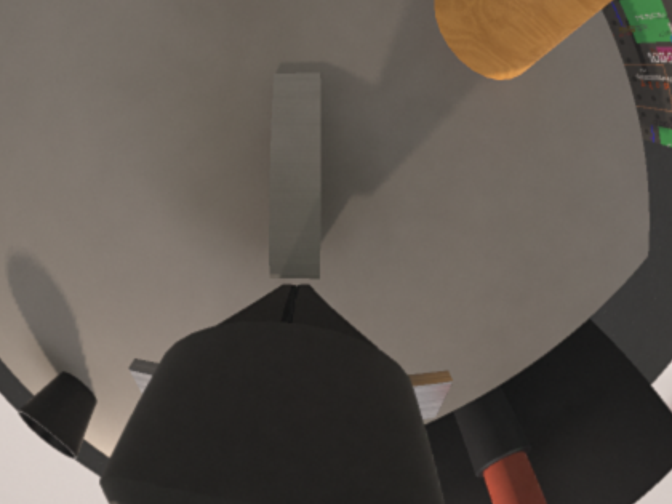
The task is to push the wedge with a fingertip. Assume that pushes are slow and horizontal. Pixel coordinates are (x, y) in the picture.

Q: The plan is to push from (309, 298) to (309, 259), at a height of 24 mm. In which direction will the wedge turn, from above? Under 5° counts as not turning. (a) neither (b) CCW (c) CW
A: a
